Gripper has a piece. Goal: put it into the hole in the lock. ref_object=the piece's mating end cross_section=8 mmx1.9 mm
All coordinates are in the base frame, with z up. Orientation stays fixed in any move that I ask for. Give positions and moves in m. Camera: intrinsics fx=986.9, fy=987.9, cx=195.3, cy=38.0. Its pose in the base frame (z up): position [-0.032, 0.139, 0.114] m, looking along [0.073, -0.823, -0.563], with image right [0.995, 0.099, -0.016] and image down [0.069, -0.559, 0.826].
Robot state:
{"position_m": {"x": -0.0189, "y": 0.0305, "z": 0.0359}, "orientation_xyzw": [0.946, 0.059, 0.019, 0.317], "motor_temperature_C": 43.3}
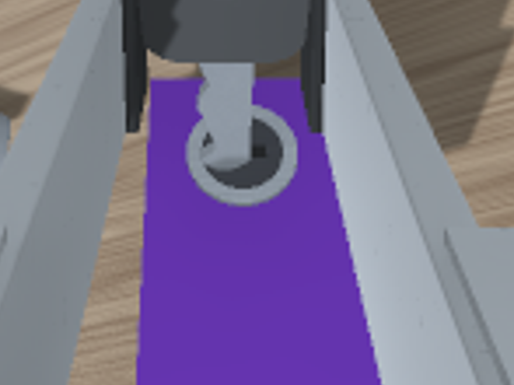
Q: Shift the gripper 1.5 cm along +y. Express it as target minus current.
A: {"x": 0.0000, "y": 0.0150, "z": 0.0000}
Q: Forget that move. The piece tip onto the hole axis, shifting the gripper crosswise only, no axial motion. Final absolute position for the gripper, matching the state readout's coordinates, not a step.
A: {"x": -0.0158, "y": 0.0309, "z": 0.0302}
